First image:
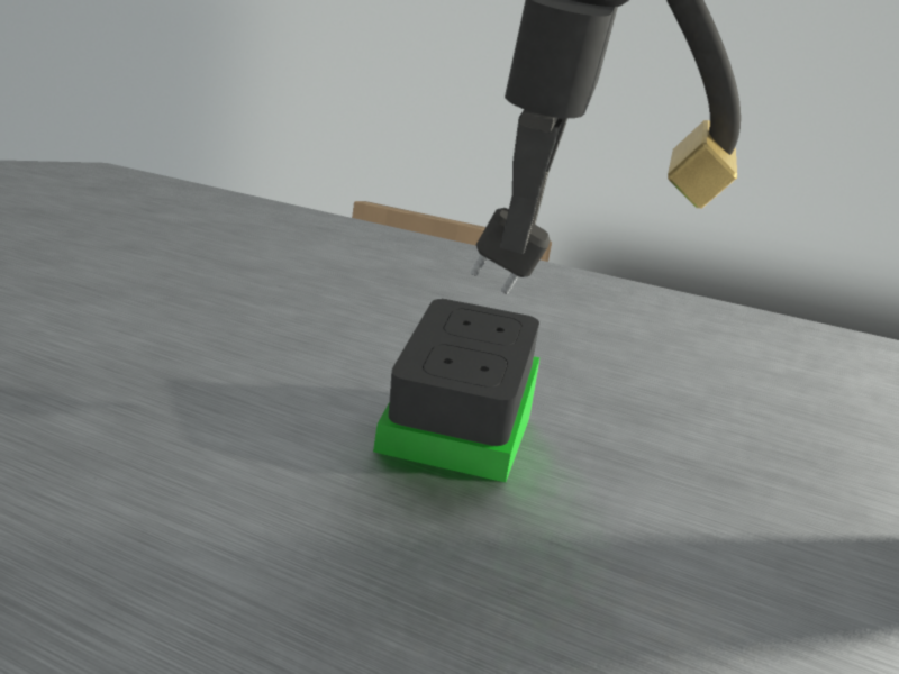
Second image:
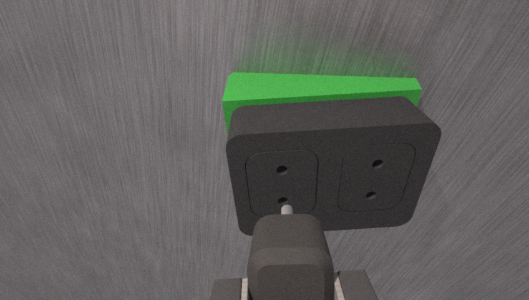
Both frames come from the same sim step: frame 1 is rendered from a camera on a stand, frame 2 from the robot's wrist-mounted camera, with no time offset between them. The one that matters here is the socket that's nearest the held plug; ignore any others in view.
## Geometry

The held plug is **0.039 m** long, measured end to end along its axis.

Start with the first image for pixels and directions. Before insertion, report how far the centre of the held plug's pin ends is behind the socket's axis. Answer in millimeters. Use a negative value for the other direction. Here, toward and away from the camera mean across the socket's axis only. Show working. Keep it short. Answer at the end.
The first image: tip at (488, 283), socket at (483, 326)
The second image: tip at (287, 232), socket at (282, 186)
Let g be the gap along the axis, d the offset away from the first image's camera, and s the offset to the right in the first image
s ≈ 0.0 mm
In the first image it looks 23.3 mm out along the axis: 0.88 g + 0.48 d = 23.3
In the second image it looks 0.0 mm across the axis (right is positive): -1.0 d - 0.08 s = 0.0
Solving: g = 26.5 mm, d = 0.0 mm
So: 0.0
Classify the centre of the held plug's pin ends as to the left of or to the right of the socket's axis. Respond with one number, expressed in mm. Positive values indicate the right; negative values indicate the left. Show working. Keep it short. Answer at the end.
Tip at (488, 283), socket at (483, 326)
Gap along the axis ≈ 26.6 mm
Pushed straight in, it lands at (483, 326)
Its miss has a component of 0.0 px to the right
Scale that way ≈ 1.82 px/mm
Offset = 0.0 / 1.82 = 0.0 mm
So: 0.0
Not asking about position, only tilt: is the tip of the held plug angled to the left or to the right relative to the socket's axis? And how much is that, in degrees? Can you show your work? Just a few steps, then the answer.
Tip at (488, 283)
20 mm back along its center line: (506, 253)
If it were straight, that would be at (493, 249)
The difference has a component of 13.9 px to the right
At about 1.91 px/mm, that's 13.9 / 1.91 = 7.3 mm
Its back end leans asin(7.3 / 20) = 21° that way, so its tip points to the left
So: 21 degrees left
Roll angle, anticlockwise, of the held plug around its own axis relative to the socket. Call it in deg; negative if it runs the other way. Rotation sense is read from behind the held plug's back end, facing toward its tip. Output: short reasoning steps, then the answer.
Across its tip, its midline runs from (470, 272) to (507, 294)
Matched to the socket, that would run from (470, 272) to (507, 294)
So it's rolled about 0°
So: 0
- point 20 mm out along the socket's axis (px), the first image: (487, 294)
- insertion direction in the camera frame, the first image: [-0.10, 0.86, 0.50]
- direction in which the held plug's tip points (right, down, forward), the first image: [-0.45, 0.76, 0.47]
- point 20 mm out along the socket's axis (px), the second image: (286, 219)
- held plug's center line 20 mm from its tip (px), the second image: (289, 264)
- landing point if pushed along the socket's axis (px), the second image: (282, 186)
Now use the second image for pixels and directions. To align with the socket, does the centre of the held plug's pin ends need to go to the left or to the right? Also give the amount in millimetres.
0.0 mm
